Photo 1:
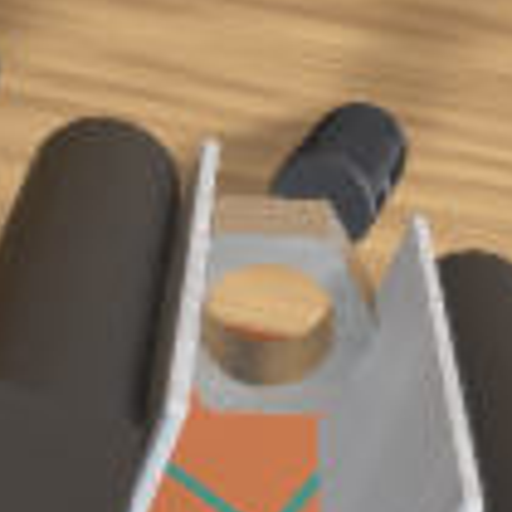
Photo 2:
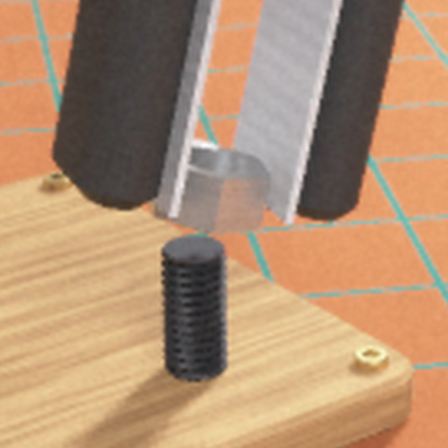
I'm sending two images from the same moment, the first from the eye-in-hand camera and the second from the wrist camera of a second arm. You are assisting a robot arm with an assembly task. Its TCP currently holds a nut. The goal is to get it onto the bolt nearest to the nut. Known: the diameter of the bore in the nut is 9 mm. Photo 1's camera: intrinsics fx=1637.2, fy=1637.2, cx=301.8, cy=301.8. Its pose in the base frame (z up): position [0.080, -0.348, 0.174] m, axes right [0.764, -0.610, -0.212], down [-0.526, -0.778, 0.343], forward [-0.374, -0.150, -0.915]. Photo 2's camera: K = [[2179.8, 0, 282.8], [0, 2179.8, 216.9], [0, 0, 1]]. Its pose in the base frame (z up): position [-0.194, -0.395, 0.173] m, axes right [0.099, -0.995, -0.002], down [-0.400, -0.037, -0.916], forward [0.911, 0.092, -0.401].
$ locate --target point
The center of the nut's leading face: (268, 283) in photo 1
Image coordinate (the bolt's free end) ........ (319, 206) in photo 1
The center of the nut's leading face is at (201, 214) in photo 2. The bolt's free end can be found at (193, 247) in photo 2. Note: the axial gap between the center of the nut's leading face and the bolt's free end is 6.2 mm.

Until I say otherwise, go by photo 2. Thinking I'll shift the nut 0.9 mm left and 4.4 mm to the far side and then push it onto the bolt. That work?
Not yet. Tilt the nut's tail end 12° left and 6° to the near side, pivoting on its leading end. Then make that move, and slide it straight on.
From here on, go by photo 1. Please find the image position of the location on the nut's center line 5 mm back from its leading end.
(267, 314)
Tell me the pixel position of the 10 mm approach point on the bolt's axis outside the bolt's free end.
(288, 250)
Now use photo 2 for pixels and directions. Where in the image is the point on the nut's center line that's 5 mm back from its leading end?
(209, 174)
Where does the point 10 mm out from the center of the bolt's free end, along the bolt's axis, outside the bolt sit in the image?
(192, 170)
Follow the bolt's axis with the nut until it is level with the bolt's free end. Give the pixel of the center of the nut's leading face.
(201, 262)
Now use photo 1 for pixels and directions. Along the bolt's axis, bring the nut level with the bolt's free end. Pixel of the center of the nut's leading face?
(288, 255)
